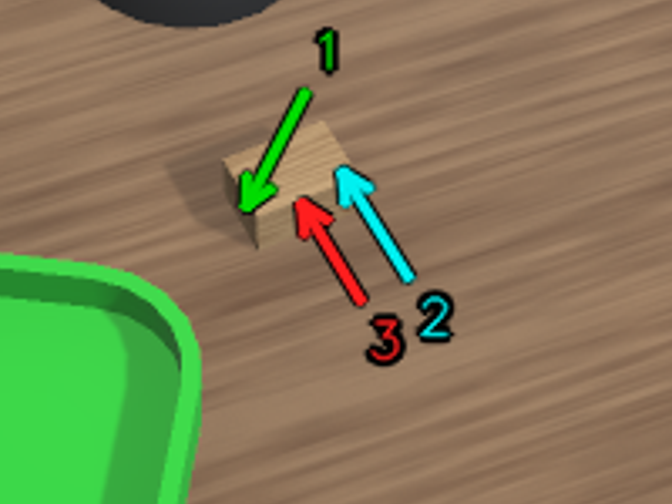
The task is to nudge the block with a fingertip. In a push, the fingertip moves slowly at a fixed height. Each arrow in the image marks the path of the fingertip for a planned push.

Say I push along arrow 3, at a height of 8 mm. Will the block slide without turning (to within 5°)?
Yes
